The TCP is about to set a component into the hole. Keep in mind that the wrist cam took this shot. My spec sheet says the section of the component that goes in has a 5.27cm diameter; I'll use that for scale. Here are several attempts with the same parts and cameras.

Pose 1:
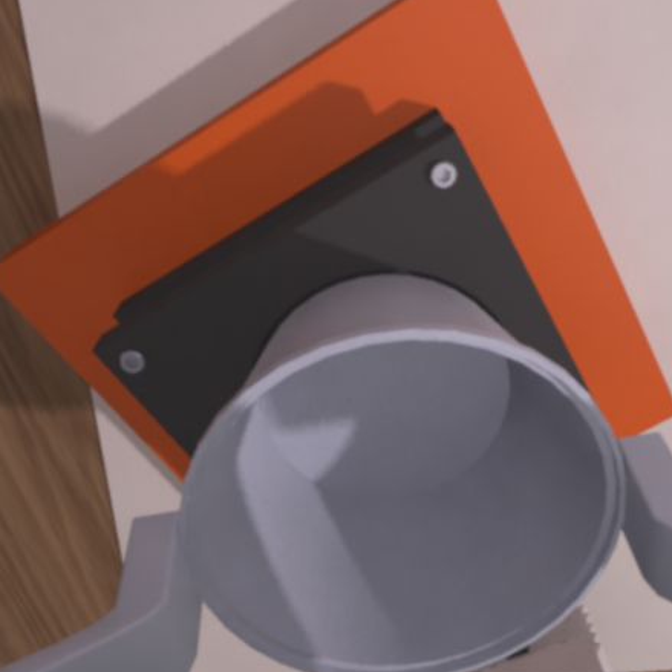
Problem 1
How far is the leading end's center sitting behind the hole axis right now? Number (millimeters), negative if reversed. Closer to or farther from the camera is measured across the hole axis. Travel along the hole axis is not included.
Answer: -1.5
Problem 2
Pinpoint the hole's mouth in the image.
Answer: [386, 398]

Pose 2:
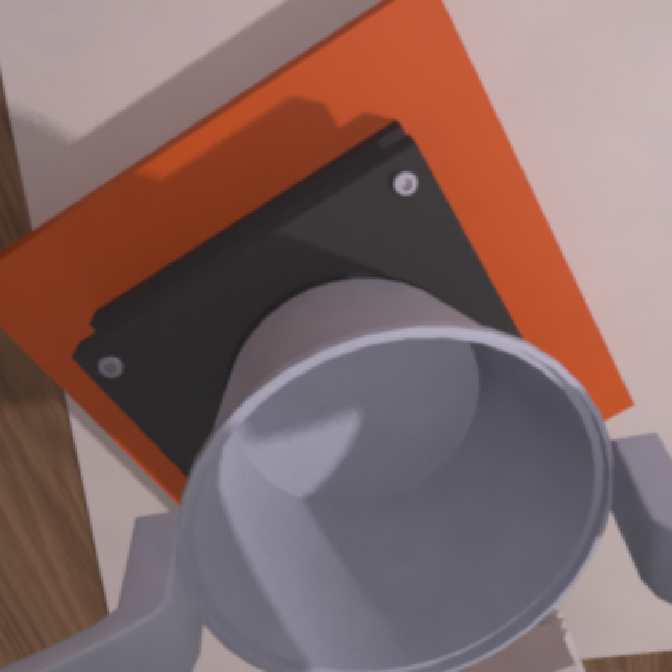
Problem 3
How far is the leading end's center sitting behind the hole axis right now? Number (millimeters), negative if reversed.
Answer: -4.3
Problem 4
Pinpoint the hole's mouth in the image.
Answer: [357, 396]

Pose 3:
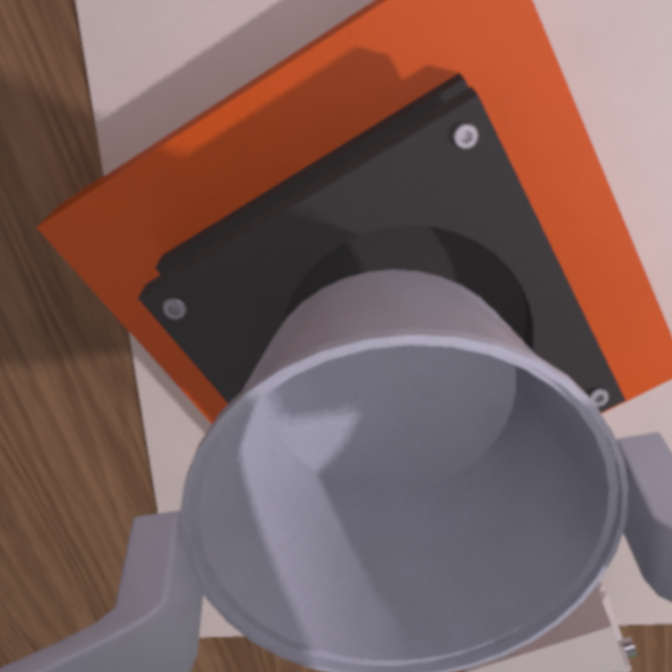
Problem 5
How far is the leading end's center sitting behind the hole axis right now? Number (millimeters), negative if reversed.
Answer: +0.4
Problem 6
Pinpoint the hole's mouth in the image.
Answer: [408, 348]

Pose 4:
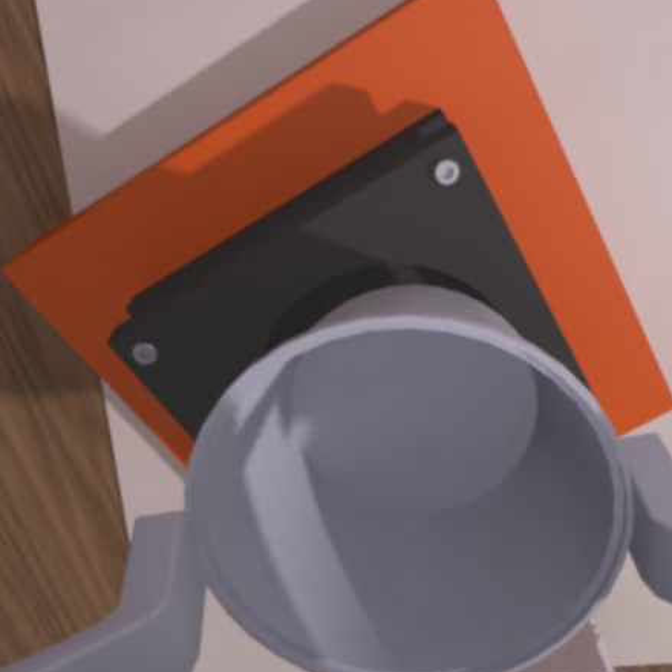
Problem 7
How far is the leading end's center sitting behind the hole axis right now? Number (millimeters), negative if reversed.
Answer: +1.3
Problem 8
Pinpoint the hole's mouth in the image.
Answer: [391, 390]

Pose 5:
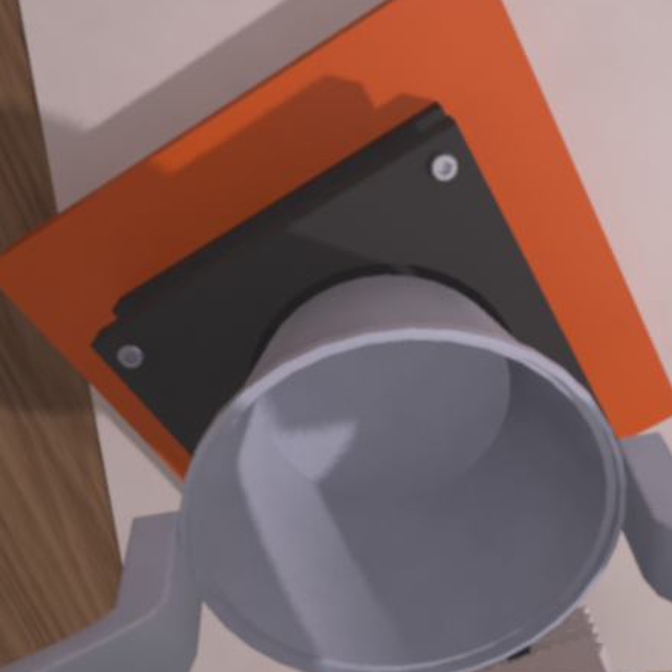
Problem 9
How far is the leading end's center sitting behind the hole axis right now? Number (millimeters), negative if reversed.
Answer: 0.0
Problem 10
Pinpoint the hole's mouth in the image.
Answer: [387, 394]

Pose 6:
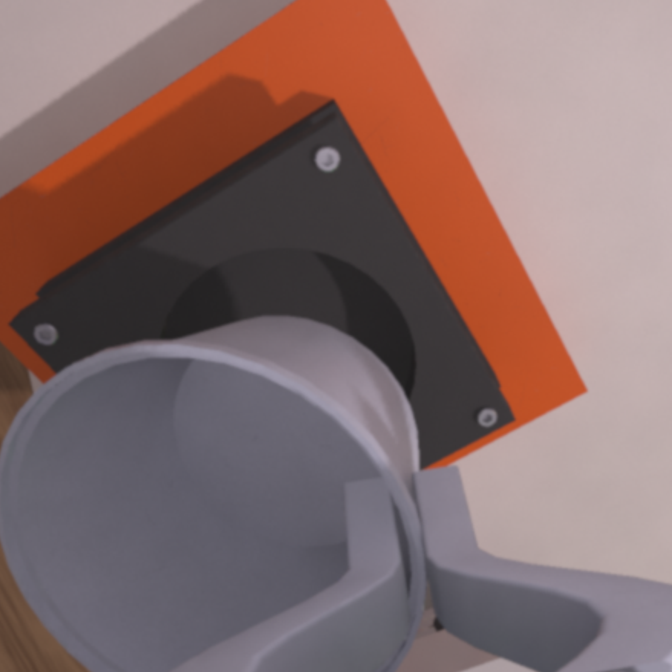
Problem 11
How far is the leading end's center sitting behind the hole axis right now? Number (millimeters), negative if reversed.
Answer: +6.4
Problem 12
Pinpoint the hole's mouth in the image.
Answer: [290, 370]
